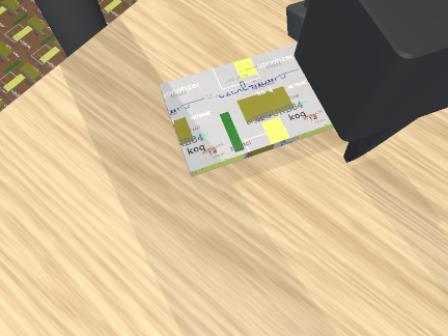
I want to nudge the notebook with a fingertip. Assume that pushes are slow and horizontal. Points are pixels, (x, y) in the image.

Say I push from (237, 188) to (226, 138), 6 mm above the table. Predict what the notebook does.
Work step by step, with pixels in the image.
In the image, it goes mostly up.
The center of mass is at (249, 105).
The push's line passes left of the center of mass.
Pushing up, left of the center of mass, turns it clockwise.
Answer: It slides, and turns clockwise by about 10° (seen from above).
